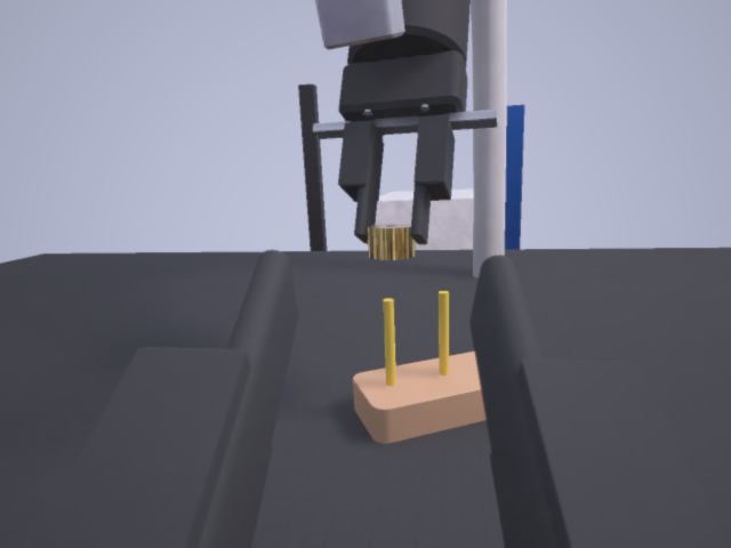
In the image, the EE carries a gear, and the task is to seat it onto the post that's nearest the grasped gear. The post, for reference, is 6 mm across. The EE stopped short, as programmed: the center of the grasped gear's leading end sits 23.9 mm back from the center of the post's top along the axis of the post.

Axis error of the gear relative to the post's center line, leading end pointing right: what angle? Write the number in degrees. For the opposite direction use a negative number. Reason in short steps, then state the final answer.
Leading end at (391, 256)
10 mm back along its center line: (391, 239)
If it were straight, that would be at (391, 239)
The difference has a component of 0.2 px right
At about 1.74 px/mm, that's 0.2 / 1.74 = 0.1 mm
Its tail end leans asin(0.1 / 10) = 1° that way, so its leading end points left
Answer: -1
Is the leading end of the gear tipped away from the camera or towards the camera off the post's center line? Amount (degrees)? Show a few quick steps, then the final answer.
If it were straight, the gear would be seen about 79° from end-on
It's seen about 81° from end-on
Its tail end leans 81 - 79 = 2° away from the camera, so its leading end points towards the camera
Answer: towards, 2°
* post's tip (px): (388, 299)
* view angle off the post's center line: 74°
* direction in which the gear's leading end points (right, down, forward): [0.03, 0.98, 0.20]
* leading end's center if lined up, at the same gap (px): (386, 259)
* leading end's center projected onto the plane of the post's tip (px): (393, 295)
